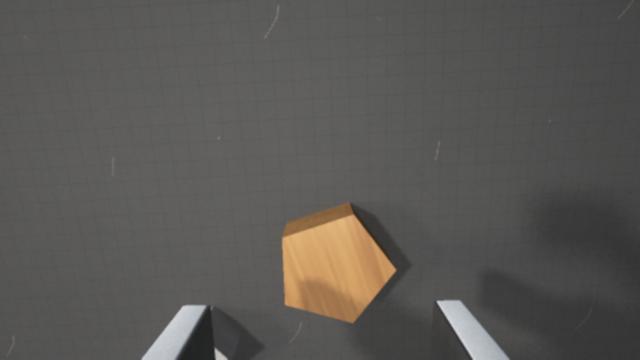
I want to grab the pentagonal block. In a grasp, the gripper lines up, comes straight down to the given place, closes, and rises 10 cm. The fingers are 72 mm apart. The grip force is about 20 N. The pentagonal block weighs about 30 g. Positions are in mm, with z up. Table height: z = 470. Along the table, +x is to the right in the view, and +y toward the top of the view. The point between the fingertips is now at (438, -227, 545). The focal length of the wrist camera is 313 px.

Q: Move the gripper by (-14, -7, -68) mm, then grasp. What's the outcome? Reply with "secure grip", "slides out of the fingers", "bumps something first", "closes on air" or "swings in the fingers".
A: bumps something first

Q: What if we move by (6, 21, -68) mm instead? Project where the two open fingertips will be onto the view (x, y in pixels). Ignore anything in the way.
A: (264, 210) and (401, 207)

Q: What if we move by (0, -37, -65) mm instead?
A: (256, 311) and (385, 308)

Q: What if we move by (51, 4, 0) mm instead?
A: (369, 323) and (588, 319)

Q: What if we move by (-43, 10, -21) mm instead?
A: (119, 274) and (305, 270)

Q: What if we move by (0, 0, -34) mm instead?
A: (239, 279) and (403, 276)

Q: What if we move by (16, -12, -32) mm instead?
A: (274, 306) and (438, 303)

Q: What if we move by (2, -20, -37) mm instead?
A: (246, 315) and (403, 312)
